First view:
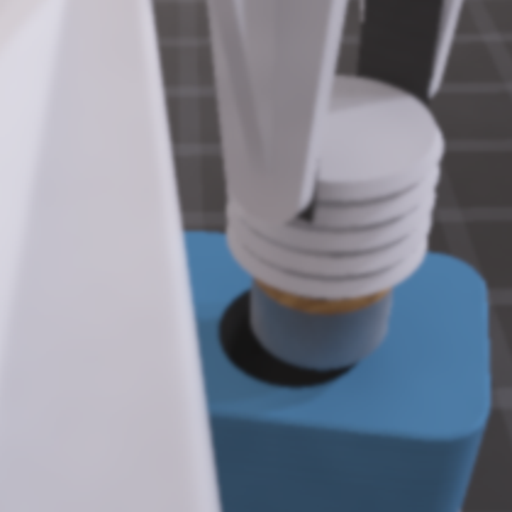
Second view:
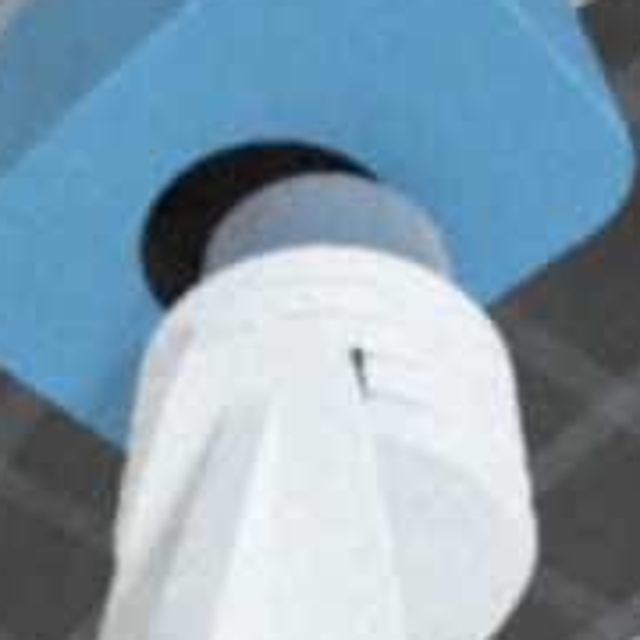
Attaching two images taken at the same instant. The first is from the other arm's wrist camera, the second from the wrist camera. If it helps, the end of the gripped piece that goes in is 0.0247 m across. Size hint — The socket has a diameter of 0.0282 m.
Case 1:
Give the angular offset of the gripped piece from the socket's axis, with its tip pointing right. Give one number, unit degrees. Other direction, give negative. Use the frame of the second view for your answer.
3
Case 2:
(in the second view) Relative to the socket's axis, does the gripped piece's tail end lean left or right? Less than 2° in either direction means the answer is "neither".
left
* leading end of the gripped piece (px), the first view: (318,323)
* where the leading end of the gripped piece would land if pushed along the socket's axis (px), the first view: (316,344)
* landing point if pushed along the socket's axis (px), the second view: (324,242)
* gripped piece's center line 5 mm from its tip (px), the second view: (326,302)
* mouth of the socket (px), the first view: (292,331)
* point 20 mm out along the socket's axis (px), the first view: (297,252)
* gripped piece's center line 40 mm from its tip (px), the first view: (334,132)
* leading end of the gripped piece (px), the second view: (327,273)
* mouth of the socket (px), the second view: (273,253)
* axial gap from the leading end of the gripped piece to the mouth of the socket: 5.4 mm
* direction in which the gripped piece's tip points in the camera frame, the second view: [0.00, -0.73, 0.68]
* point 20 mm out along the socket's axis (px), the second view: (278,380)
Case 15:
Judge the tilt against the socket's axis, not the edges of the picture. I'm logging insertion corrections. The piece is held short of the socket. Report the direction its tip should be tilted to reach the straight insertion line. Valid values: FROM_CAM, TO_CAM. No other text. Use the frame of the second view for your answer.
TO_CAM
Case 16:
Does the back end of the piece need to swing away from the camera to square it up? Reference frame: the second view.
Yes
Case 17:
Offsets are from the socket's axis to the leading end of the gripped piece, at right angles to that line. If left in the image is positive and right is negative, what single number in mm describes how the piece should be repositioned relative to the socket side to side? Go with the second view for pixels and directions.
+5.3 mm
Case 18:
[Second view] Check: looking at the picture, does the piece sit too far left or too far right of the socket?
Too far right
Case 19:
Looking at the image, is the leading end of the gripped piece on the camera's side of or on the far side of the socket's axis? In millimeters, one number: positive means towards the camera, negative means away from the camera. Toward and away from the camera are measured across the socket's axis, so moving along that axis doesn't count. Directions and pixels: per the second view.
1.1
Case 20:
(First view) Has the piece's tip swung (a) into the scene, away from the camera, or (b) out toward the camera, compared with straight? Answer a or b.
b
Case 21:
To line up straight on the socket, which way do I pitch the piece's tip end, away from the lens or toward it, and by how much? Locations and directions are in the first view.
Away from the lens, 4°
